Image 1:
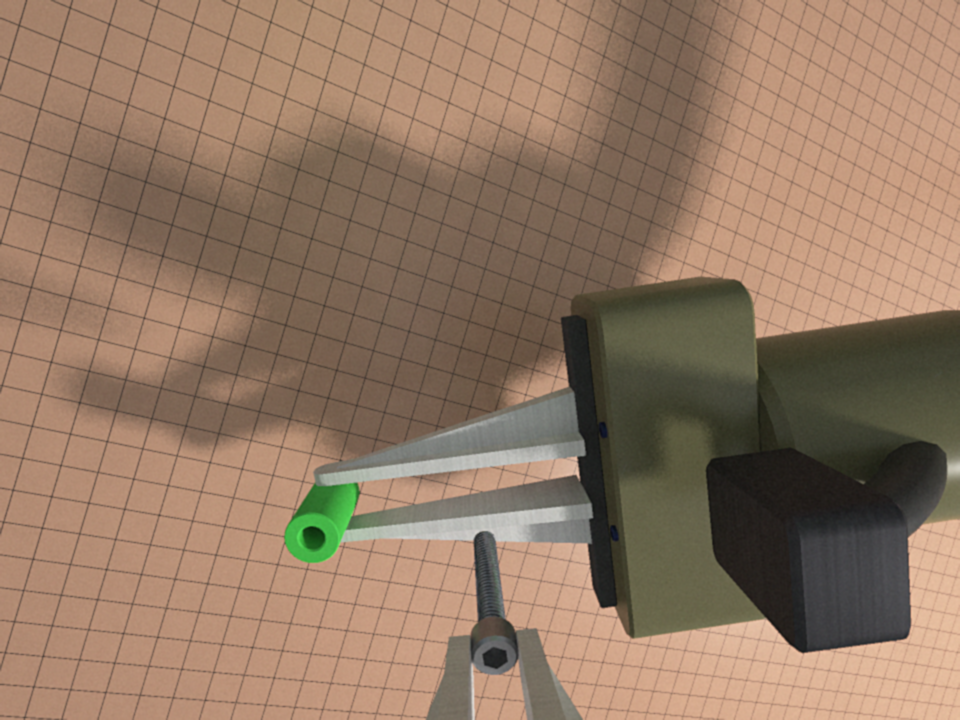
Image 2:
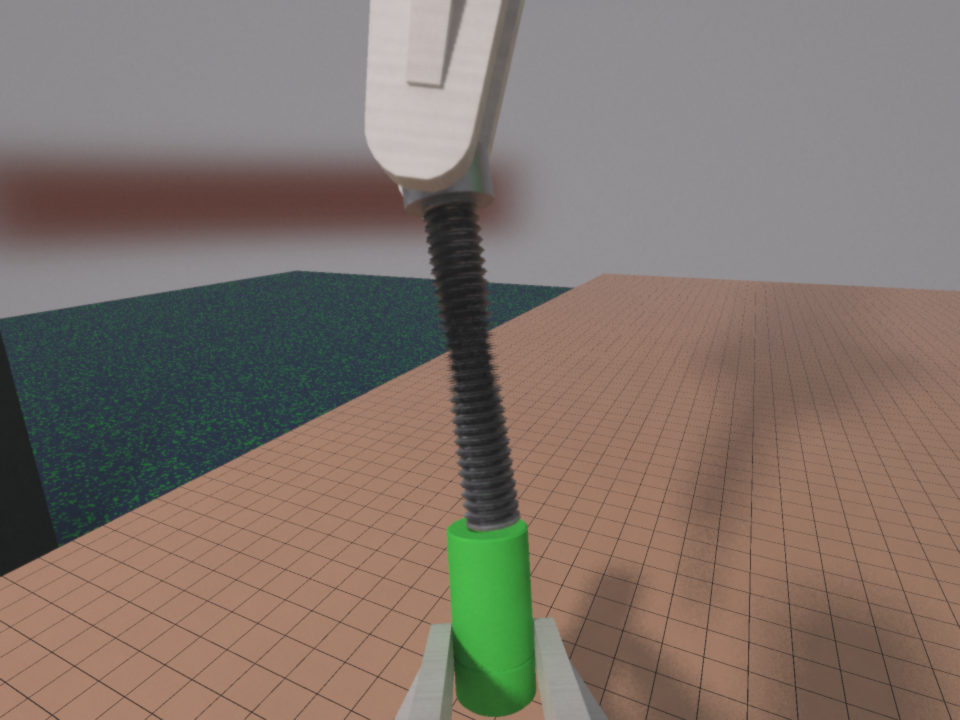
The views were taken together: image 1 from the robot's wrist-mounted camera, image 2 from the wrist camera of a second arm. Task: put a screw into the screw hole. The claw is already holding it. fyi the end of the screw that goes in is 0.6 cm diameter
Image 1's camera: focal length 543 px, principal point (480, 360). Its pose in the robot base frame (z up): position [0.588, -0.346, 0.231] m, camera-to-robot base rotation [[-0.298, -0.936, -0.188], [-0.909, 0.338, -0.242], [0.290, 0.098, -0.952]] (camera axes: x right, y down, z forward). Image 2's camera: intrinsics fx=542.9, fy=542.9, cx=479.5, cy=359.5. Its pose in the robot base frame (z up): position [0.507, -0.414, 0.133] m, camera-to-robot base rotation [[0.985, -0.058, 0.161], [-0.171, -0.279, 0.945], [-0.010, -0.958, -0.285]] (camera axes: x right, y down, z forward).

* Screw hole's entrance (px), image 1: (311, 538)
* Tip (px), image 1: (484, 540)
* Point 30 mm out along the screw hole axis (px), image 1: (277, 603)
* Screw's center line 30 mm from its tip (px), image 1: (492, 624)
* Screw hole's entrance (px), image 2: (487, 526)
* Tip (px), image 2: (493, 522)
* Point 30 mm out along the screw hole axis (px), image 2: (478, 374)
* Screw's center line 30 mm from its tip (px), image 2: (453, 236)
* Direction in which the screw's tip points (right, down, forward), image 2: [0.14, 0.99, 0.02]
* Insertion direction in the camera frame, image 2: [0.06, 1.00, 0.02]
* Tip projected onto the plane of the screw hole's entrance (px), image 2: (502, 682)
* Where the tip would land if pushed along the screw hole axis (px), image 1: (481, 510)
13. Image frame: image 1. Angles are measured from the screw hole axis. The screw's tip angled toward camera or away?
toward
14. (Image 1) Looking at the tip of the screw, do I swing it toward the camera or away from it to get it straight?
Away
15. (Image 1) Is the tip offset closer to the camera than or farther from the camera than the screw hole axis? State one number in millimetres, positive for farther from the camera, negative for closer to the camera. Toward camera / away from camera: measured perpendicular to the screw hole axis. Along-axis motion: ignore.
-19.6
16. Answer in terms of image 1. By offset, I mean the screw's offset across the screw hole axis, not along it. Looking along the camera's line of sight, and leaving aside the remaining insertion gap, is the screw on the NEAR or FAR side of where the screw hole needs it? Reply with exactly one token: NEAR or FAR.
NEAR
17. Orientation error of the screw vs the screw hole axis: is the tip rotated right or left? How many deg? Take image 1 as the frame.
Left, 1.6°
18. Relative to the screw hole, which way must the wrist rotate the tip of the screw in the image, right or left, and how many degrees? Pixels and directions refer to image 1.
Right, 1.6 degrees
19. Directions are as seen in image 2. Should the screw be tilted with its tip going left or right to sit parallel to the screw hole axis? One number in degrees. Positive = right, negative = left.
-4.7
